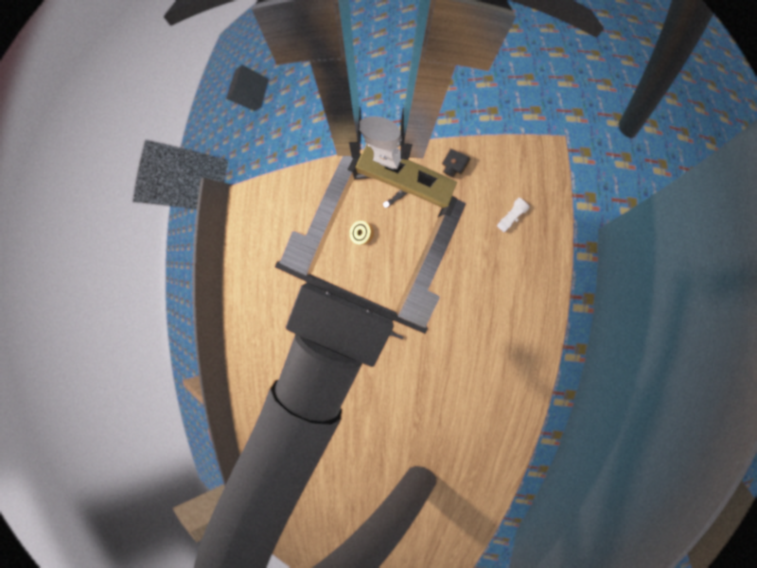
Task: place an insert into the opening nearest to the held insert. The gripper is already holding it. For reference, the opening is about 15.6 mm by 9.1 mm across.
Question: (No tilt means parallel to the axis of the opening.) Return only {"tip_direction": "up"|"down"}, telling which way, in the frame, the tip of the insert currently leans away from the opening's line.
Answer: {"tip_direction": "down"}
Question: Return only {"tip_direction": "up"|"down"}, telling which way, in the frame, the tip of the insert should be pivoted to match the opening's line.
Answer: {"tip_direction": "up"}
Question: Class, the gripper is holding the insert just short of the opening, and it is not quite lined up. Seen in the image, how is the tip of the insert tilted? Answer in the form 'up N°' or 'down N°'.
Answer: down 3.1°
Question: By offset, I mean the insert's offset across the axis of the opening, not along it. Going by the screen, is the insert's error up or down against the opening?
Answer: The error is up on the screen.
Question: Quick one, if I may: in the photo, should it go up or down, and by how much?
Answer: Down, 2 mm
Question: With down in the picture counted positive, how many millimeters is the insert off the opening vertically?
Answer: -2 mm
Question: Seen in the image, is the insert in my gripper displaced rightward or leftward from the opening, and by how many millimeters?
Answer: Leftward, 3 mm
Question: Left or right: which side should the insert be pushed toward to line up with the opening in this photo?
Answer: right
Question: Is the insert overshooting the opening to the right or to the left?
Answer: left
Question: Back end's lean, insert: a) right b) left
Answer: b
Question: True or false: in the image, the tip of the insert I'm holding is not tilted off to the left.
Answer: True
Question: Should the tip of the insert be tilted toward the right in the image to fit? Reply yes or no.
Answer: no
